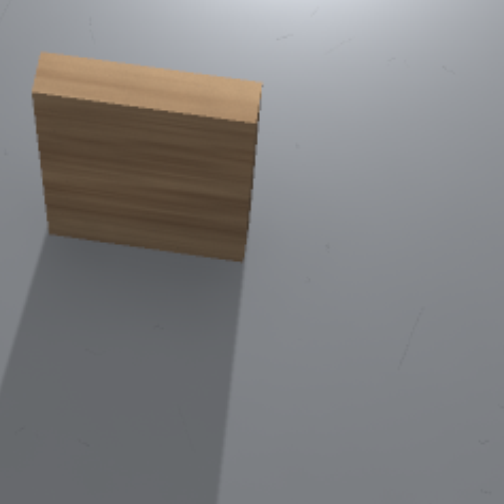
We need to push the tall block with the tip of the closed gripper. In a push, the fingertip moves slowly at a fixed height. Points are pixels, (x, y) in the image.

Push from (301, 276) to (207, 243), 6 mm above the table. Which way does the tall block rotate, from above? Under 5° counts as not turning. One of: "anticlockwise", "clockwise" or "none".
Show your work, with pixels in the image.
In the image, it goes mostly left.
The center of mass is at (148, 163). Projected to the push's height, it's at (149, 222).
The push's line passes through the center of mass.
Pushing left, through the center of mass, slides it with almost no turn.
Answer: none
